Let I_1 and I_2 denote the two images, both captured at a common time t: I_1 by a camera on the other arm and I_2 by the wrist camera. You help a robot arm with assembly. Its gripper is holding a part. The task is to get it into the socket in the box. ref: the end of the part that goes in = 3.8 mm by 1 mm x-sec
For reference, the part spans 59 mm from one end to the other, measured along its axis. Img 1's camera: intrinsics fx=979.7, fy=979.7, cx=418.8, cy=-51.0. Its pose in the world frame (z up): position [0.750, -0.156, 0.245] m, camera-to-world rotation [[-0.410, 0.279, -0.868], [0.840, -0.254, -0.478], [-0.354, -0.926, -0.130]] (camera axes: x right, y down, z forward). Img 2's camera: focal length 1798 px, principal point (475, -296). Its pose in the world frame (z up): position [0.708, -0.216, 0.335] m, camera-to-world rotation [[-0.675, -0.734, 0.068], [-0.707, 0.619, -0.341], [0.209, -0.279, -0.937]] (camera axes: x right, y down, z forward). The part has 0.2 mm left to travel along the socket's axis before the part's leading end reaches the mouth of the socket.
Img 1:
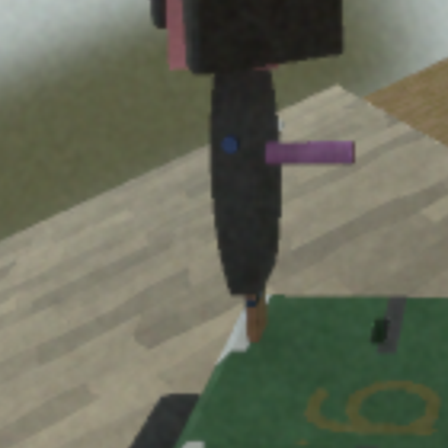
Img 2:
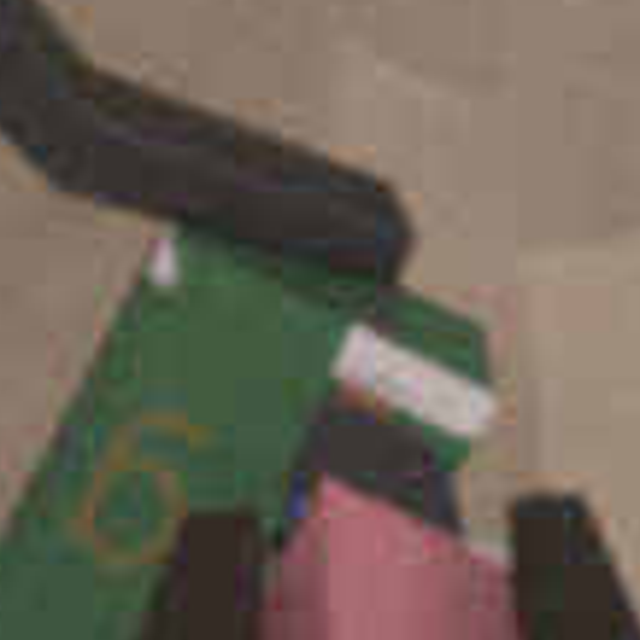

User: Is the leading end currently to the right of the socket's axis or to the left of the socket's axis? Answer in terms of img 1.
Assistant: left

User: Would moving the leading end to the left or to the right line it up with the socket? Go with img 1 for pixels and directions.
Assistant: right

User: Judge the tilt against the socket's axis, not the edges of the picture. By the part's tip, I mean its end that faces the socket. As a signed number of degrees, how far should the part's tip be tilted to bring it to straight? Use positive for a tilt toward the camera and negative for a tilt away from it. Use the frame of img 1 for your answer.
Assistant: -2°

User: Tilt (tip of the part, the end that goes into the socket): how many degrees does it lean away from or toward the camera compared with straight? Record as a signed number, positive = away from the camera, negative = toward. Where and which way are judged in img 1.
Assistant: -2°

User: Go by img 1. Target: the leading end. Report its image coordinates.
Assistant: (257, 332)

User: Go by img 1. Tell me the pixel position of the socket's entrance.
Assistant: (380, 330)

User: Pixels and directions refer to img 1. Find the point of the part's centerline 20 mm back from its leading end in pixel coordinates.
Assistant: (245, 129)

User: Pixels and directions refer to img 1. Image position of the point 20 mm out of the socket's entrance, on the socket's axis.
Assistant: (371, 129)

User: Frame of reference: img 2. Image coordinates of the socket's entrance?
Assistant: (297, 551)

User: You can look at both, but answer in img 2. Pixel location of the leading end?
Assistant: (363, 397)

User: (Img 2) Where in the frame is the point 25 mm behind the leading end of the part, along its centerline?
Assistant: (377, 580)

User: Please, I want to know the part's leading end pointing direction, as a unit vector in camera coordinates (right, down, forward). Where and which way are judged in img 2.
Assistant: [-0.09, -0.02, 1.00]

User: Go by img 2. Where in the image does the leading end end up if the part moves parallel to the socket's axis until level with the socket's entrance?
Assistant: (363, 395)

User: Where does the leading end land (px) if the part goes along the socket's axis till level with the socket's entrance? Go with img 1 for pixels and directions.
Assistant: (257, 334)

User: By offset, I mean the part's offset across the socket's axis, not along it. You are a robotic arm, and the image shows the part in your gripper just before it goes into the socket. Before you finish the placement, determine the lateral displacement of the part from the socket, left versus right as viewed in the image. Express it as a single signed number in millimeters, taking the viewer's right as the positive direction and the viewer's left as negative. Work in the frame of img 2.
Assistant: +4.1 mm

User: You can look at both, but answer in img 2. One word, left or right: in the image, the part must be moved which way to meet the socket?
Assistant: left
